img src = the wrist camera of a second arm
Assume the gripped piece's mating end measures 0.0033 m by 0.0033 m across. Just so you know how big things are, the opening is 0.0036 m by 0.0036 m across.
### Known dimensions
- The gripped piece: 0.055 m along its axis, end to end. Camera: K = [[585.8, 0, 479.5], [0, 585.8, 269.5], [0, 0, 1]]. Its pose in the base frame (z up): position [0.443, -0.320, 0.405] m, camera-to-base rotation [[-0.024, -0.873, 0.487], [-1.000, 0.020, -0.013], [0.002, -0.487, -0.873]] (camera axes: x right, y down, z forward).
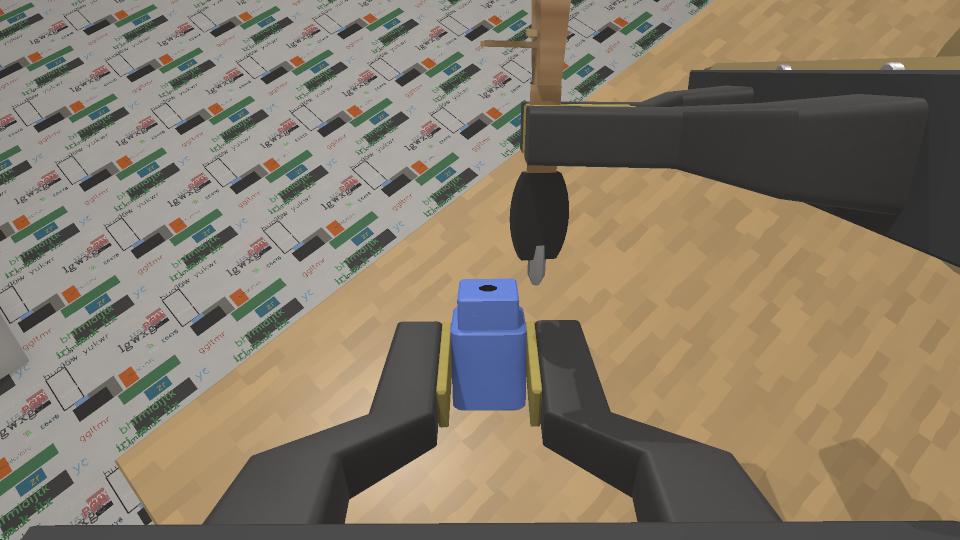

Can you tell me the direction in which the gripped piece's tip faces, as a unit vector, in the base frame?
[-0.67, 0.03, -0.74]
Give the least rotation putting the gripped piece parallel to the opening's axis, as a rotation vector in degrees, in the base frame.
[-1, 0, 1]
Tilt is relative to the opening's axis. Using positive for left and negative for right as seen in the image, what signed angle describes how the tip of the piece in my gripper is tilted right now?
2°
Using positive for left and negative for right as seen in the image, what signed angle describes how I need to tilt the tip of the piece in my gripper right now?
-2°
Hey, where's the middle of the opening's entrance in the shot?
(488,288)
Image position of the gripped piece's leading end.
(535,284)
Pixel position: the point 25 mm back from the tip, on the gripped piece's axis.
(542,159)
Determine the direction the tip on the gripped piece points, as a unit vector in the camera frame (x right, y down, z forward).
[-0.02, 0.95, 0.32]
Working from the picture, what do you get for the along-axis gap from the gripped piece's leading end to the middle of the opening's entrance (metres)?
0.001 m
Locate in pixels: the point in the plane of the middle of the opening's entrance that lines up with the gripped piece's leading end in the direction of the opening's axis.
(535,287)
